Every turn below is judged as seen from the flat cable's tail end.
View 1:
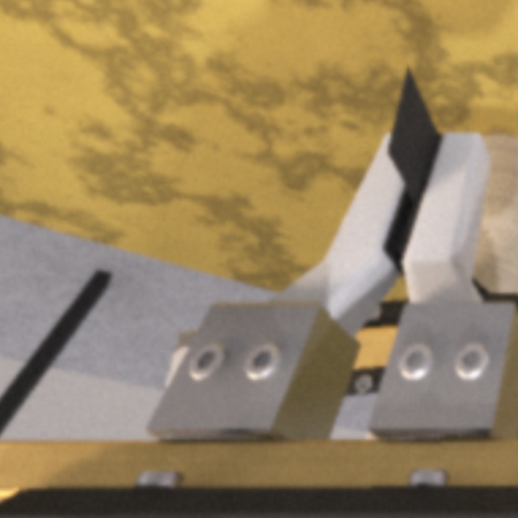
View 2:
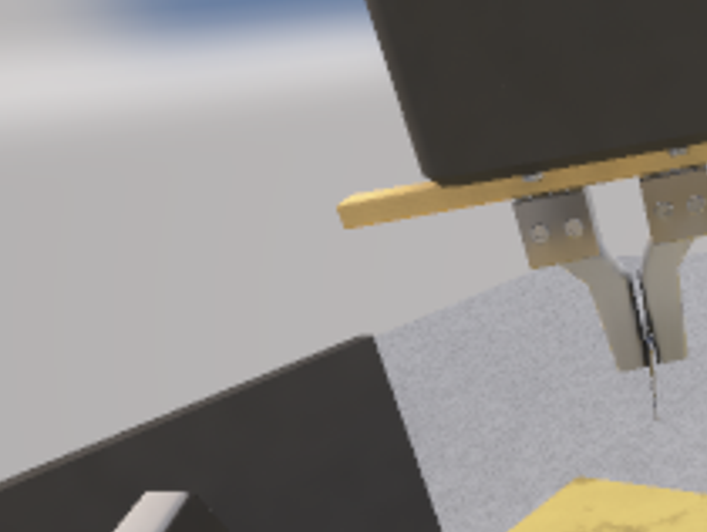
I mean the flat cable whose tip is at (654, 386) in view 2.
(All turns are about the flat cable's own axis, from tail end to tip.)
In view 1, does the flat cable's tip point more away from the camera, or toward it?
away

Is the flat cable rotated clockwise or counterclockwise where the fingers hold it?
counterclockwise

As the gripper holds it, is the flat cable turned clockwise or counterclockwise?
counterclockwise
